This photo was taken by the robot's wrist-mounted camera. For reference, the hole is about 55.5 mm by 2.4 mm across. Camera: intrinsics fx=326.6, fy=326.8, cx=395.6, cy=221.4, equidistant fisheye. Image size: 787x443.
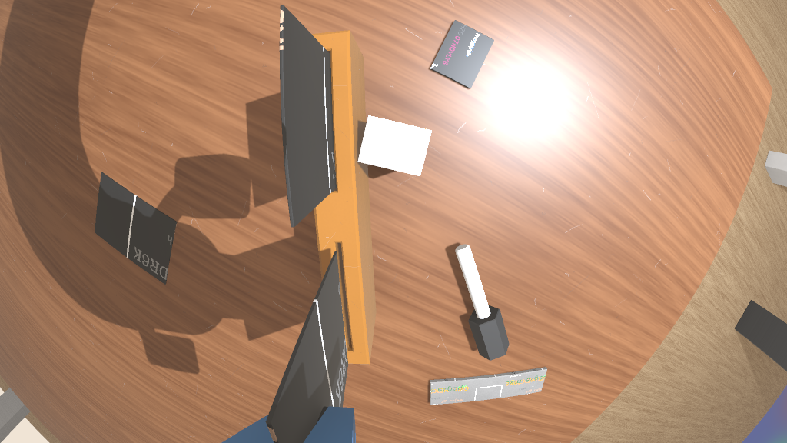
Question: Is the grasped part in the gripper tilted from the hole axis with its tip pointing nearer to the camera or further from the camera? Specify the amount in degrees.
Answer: further, 3.3 deg
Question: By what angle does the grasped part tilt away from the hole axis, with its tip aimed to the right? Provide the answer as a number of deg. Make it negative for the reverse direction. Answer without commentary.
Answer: -2.0
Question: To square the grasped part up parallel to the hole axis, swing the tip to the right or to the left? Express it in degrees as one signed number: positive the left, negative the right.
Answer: -2.0
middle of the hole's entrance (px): (343, 302)
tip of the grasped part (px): (341, 312)
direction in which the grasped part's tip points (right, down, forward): [-0.04, -0.23, 0.97]
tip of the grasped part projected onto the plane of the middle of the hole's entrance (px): (344, 302)
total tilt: 3.9 deg
